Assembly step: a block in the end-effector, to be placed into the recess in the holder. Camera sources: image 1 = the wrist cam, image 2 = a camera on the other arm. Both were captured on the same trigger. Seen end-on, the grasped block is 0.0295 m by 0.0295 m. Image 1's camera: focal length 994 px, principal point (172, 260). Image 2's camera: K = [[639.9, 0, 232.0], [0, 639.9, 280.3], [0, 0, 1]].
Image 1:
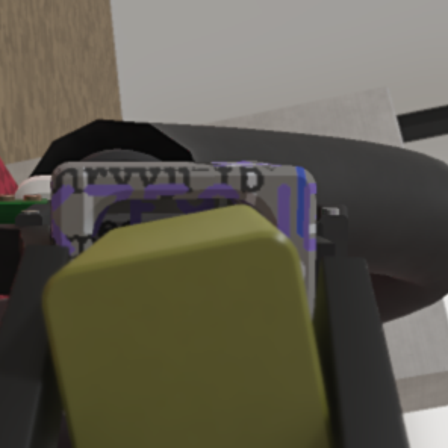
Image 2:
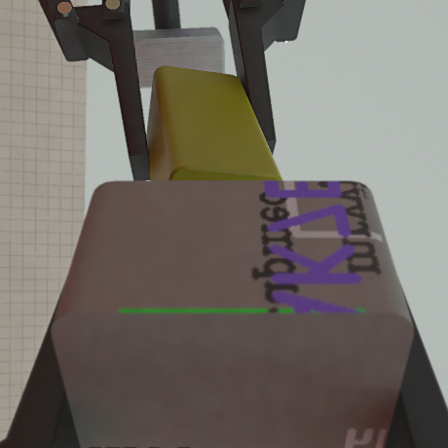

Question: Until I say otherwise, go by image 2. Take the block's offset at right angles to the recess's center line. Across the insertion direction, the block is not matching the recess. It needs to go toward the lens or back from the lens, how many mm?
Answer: Toward the lens, 2.8 mm.
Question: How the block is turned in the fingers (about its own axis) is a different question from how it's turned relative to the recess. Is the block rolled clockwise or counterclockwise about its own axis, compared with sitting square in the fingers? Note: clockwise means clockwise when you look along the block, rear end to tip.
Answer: Counterclockwise
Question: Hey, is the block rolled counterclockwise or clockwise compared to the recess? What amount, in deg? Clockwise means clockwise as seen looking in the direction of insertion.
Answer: 11 deg counterclockwise
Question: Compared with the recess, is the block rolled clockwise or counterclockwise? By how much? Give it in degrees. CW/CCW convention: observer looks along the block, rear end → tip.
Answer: 11 deg counterclockwise
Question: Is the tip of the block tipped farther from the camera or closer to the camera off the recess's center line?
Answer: Closer
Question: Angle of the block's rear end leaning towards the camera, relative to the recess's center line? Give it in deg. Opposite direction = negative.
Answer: -2
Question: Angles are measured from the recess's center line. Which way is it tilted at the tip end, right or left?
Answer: right
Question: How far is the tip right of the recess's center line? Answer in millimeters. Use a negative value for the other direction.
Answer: -1.9
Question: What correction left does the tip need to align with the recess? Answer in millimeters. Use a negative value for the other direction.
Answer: -1.9
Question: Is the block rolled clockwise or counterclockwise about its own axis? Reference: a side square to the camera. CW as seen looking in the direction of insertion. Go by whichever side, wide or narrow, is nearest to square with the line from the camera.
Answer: Counterclockwise
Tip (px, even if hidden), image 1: (192, 296)
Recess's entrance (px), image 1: (181, 288)
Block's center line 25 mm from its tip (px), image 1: (191, 318)
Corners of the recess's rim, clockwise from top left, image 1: (92, 200), (269, 198), (267, 372), (93, 377)
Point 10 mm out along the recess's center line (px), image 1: (188, 295)
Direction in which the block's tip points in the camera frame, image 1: [0.03, -0.10, 0.99]
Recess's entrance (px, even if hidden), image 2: (227, 283)
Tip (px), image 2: (220, 221)
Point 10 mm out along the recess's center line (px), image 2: (227, 255)
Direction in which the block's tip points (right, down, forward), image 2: [0.15, 0.62, -0.77]
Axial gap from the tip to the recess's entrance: 27.8 mm
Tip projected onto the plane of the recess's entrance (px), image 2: (218, 292)
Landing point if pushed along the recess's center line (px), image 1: (172, 275)
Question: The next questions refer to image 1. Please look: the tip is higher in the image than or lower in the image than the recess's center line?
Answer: Higher
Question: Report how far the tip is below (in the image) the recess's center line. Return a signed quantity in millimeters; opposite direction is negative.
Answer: -2.8
